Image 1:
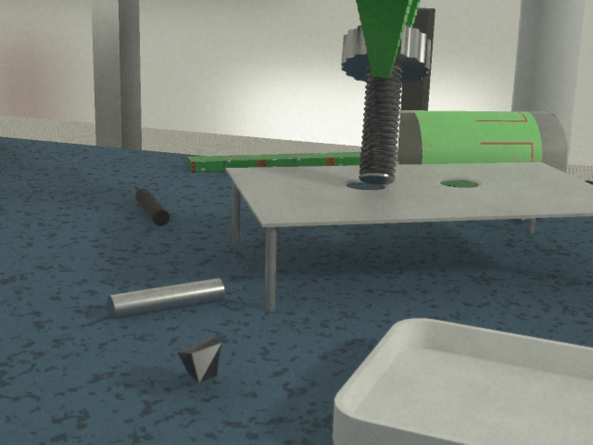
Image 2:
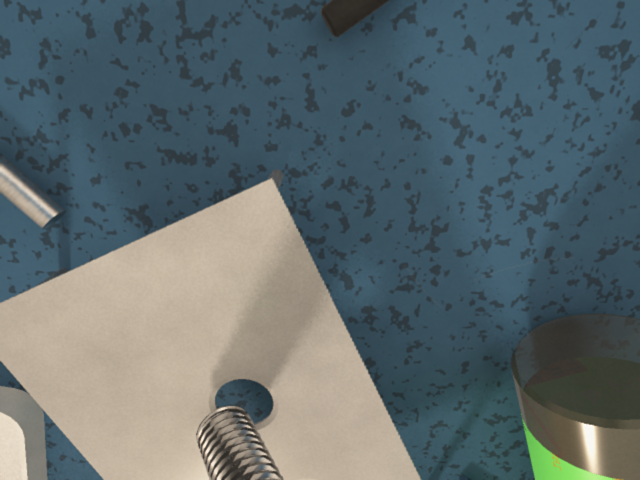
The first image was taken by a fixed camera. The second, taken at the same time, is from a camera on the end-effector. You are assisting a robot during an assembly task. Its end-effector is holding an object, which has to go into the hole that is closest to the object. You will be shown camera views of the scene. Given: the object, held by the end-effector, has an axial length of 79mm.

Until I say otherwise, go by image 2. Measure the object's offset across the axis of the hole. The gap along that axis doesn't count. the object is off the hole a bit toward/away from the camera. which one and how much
away, 8 mm

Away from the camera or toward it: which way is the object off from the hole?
away

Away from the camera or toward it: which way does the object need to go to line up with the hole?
toward

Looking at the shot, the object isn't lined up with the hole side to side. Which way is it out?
Left

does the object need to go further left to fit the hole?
no

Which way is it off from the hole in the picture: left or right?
Left

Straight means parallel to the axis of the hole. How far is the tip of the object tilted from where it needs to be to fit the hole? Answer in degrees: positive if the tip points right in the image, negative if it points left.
-26.4°

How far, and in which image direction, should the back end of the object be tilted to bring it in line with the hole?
26.4° to the left

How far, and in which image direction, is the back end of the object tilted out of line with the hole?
26.4° to the right

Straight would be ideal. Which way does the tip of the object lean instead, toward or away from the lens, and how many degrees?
Away from the lens, 10.2°

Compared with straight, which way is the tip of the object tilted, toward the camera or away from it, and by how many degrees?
Away from the camera, 10.2°

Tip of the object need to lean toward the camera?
Yes
